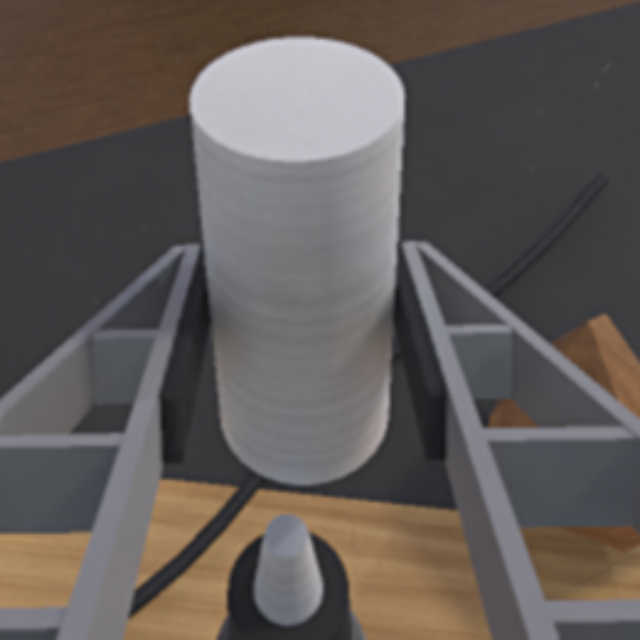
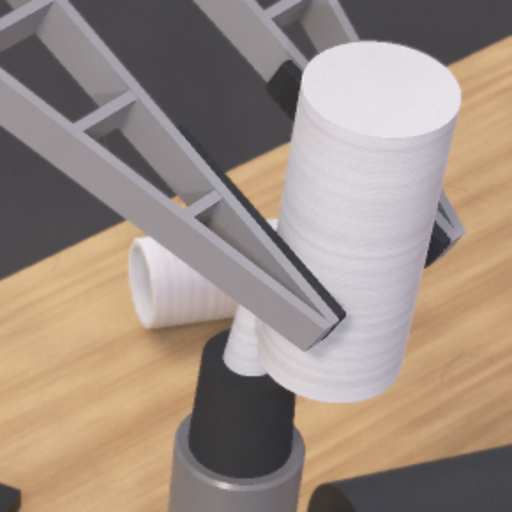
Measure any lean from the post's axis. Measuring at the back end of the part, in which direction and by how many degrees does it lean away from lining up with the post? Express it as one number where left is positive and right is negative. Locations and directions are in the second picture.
-2°
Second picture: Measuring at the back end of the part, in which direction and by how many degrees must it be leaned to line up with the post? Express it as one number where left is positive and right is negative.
+2°
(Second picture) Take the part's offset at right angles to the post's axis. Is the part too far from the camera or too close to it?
Too close to the camera, by 10 mm.
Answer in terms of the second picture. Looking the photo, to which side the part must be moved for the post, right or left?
Left
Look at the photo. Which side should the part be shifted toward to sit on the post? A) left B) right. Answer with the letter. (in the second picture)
A
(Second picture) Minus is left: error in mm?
11 mm
